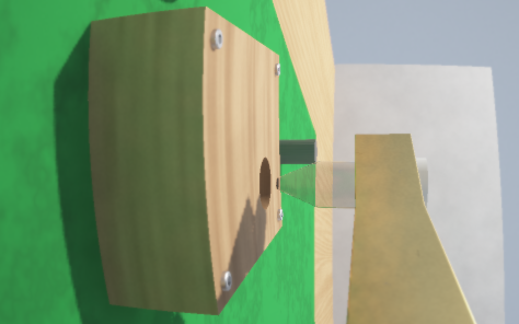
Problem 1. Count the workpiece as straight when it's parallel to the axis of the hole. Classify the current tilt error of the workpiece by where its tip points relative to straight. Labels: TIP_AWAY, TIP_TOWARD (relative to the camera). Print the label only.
TIP_AWAY

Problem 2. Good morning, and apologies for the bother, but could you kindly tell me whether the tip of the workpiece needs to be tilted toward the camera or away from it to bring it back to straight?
Toward
